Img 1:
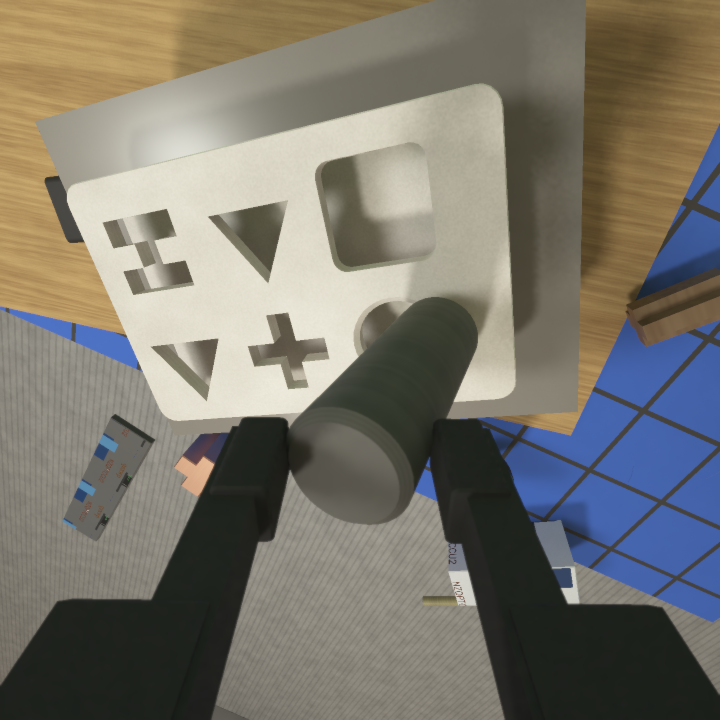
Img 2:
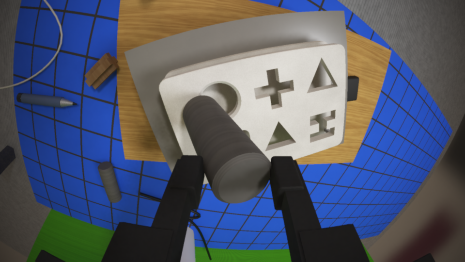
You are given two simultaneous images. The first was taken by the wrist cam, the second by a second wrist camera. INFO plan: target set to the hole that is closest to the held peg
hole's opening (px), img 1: [397, 340]
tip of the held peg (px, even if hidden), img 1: [438, 334]
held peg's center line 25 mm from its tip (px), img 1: [417, 364]
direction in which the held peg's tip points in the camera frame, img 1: [0.39, -0.40, 0.83]
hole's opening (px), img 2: [219, 102]
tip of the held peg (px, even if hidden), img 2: [200, 112]
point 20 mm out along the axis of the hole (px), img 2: [222, 113]
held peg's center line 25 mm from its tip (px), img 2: [210, 127]
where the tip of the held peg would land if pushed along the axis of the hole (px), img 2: [200, 110]
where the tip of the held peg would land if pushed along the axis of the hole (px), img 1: [438, 330]
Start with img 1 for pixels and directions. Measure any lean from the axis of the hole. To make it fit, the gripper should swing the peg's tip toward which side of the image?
Left
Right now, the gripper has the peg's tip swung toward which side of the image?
Right
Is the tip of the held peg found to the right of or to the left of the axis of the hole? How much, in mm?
right, 13 mm
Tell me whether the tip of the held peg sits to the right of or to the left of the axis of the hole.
right
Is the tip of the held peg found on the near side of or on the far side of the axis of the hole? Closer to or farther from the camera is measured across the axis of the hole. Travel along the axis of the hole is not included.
near side
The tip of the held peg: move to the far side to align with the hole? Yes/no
yes
